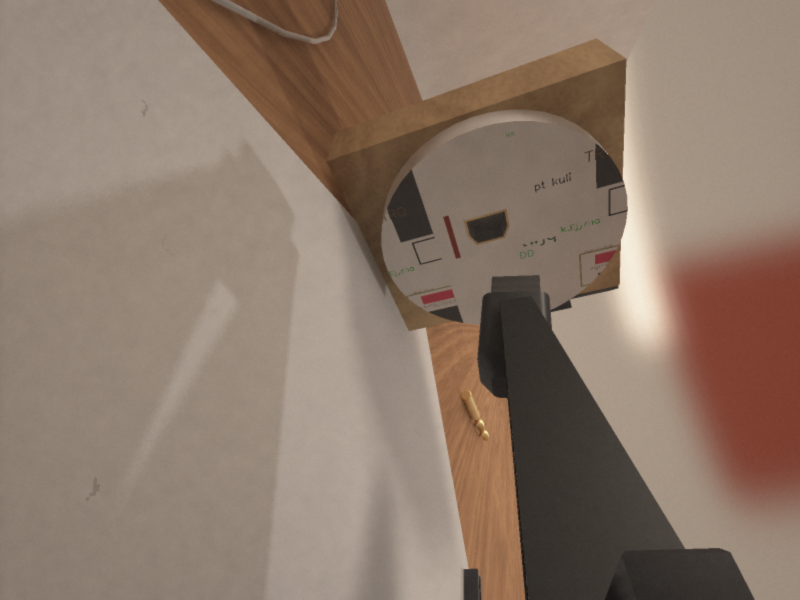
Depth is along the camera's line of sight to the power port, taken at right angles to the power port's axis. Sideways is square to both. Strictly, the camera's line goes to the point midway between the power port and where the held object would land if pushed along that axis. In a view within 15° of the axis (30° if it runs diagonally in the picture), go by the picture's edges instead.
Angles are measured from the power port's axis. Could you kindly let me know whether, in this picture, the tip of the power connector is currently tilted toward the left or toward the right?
The tip is tilted toward the right.
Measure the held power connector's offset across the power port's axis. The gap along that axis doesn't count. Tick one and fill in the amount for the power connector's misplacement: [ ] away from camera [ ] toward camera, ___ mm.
Toward camera, 1.9 mm
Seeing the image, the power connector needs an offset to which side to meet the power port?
The left
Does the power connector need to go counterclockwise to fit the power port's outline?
Yes
